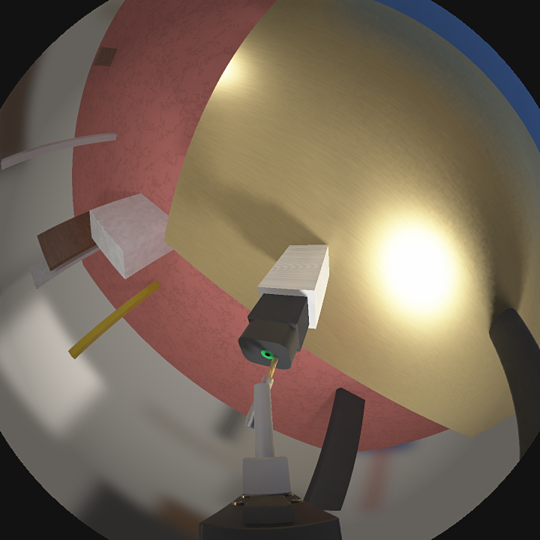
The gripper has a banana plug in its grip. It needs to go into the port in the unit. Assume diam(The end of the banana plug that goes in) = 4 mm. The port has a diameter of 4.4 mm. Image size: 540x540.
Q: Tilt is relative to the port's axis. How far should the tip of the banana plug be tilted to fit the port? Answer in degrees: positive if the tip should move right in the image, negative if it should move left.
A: +4.3°

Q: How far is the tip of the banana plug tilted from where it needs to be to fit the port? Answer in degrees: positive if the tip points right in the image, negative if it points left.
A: -4.3°

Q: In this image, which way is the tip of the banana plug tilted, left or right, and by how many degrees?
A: Left, 4.3 degrees

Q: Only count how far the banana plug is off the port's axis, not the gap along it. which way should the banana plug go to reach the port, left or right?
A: left

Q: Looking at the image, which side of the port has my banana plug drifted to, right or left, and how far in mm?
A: Right, 6.3 mm
